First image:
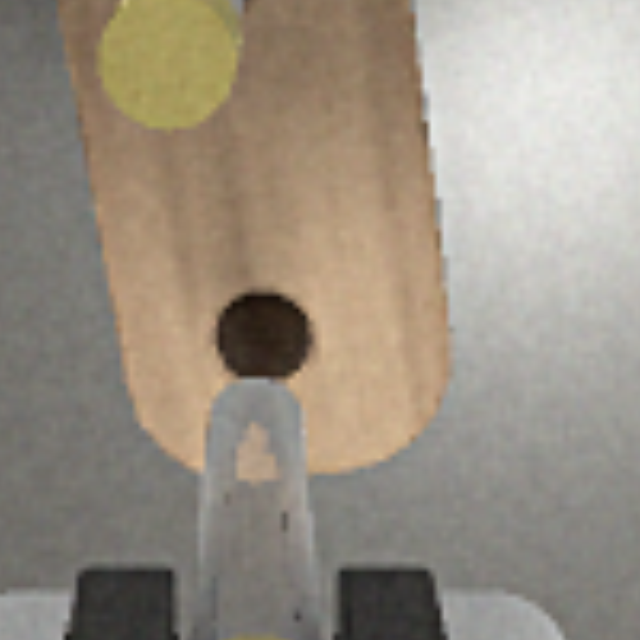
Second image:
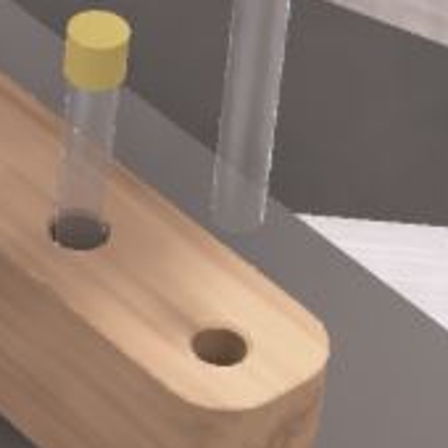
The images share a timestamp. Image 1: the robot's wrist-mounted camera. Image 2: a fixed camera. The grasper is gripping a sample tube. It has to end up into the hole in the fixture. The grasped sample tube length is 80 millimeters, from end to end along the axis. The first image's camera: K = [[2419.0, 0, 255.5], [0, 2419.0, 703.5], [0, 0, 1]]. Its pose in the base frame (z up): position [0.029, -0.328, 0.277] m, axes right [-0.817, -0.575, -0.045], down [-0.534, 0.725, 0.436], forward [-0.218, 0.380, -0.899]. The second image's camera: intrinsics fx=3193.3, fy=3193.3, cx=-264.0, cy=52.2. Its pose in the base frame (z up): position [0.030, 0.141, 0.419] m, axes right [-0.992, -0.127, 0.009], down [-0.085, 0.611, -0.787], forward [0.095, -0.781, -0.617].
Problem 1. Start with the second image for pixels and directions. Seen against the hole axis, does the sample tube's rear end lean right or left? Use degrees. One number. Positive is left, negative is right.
1

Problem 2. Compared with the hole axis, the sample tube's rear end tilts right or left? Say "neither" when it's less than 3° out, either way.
neither

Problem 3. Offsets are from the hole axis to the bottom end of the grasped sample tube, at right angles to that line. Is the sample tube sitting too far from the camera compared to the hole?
Yes

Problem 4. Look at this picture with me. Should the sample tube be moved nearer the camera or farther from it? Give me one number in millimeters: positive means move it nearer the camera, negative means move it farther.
+1.0 mm

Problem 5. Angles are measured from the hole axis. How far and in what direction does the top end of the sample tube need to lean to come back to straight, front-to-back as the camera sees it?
5° toward the camera
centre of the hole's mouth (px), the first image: [263, 340]
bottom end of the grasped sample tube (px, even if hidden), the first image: [255, 422]
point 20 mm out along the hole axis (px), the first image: [253, 406]
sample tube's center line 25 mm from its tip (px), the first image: [255, 502]
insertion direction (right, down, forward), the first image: [0.04, -0.44, 0.90]
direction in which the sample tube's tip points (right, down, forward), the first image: [0.00, -0.36, 0.93]
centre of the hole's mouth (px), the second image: [220, 343]
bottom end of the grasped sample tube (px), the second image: [236, 219]
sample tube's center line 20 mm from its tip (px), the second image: [248, 118]
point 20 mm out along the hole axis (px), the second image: [232, 255]
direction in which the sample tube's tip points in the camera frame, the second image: [-0.01, 0.84, 0.54]
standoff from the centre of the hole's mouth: 27.1 mm
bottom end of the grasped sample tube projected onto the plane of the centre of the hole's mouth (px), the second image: [219, 339]
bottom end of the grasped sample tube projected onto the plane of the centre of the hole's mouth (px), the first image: [268, 332]
